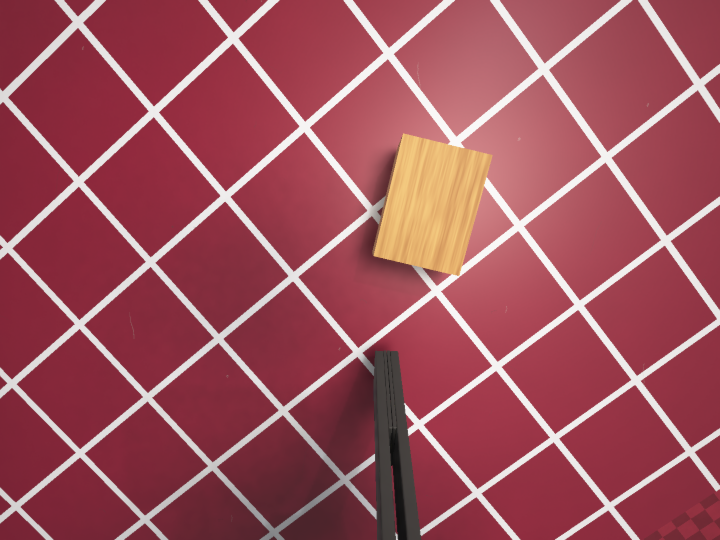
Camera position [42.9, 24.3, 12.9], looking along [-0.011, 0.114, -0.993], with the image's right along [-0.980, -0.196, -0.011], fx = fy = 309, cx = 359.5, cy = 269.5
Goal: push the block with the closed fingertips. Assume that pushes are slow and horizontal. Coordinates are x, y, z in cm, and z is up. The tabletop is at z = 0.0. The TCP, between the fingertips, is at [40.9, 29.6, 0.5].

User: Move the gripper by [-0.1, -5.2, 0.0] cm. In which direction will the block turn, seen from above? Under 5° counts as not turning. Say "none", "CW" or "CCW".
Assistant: none

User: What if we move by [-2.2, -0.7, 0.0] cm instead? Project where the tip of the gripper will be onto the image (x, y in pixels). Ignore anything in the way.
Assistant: [439, 363]

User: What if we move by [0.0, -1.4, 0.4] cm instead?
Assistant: [392, 340]
